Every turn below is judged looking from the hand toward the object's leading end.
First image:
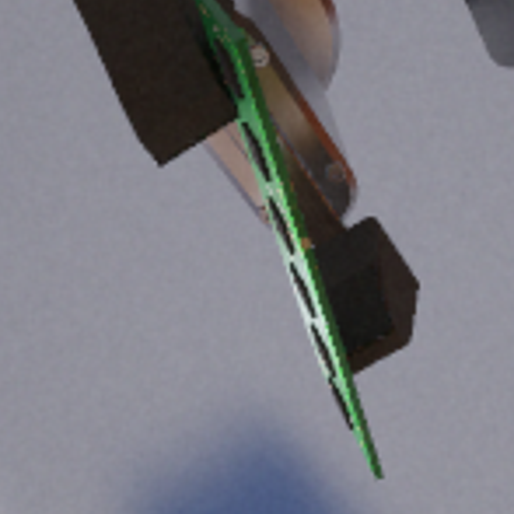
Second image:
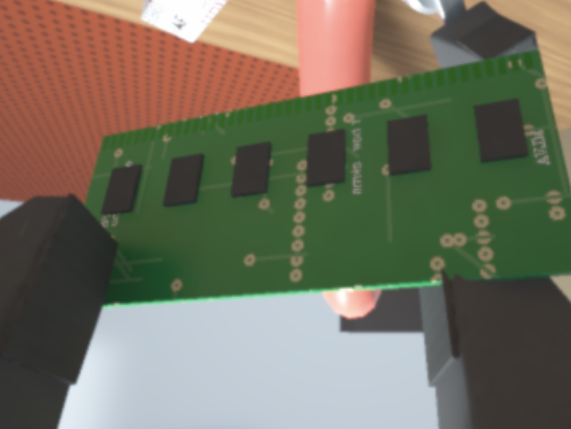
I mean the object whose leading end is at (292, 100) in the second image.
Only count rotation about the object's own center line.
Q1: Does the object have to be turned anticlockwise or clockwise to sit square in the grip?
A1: clockwise
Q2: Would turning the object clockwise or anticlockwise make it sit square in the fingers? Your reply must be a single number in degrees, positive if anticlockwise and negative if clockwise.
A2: -16.7
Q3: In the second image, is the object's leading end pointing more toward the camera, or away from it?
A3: away
